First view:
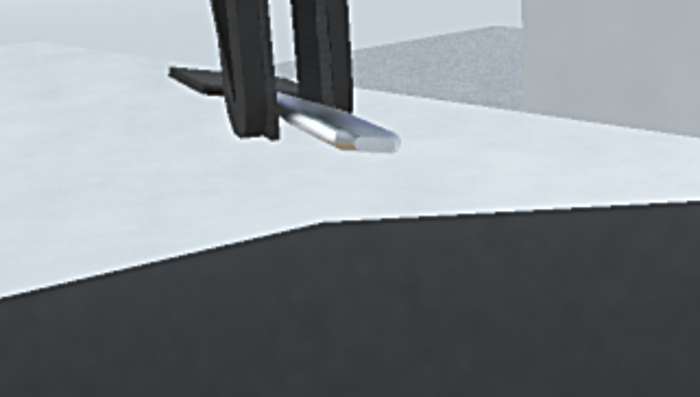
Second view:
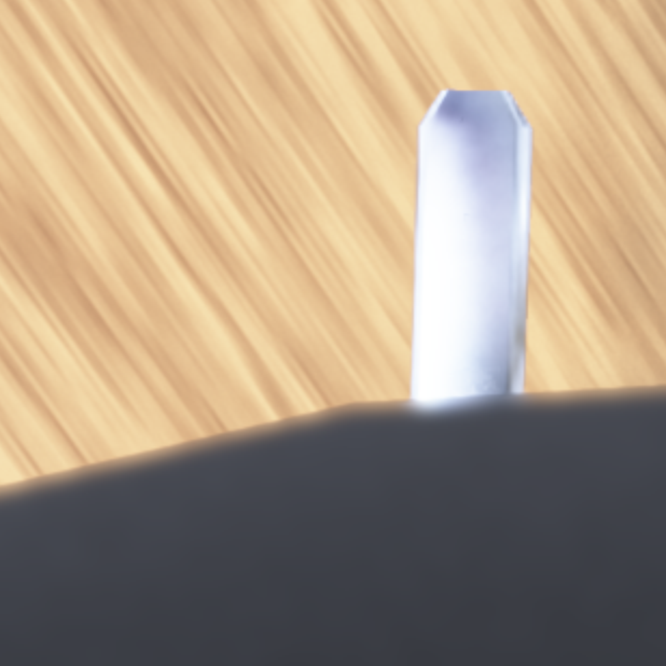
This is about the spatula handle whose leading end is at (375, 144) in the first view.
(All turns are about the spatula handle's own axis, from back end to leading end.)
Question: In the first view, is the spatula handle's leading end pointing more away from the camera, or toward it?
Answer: toward
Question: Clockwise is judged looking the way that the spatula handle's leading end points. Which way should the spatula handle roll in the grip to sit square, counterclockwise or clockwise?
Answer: clockwise
